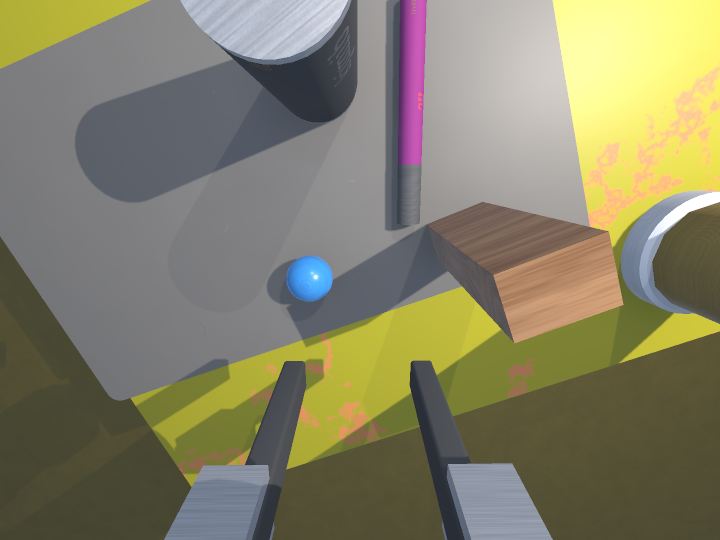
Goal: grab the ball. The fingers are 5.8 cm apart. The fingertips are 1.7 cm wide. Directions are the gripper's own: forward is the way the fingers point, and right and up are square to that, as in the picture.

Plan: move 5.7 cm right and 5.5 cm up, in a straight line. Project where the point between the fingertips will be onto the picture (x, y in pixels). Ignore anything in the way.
(468, 280)

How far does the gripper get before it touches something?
About 5.1 cm
